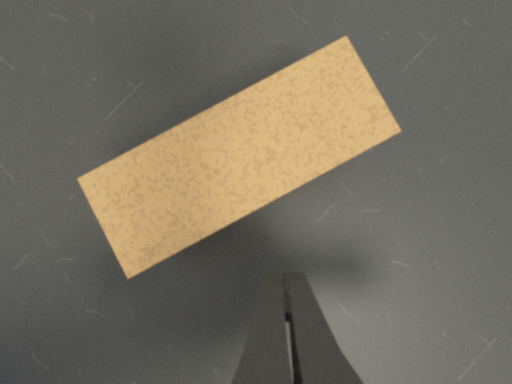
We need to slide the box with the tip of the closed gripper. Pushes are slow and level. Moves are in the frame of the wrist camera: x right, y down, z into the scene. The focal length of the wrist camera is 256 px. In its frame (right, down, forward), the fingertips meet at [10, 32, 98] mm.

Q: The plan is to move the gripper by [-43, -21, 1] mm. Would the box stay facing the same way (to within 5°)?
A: No.

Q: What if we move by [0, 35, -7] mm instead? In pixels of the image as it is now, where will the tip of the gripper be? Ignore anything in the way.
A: [285, 382]
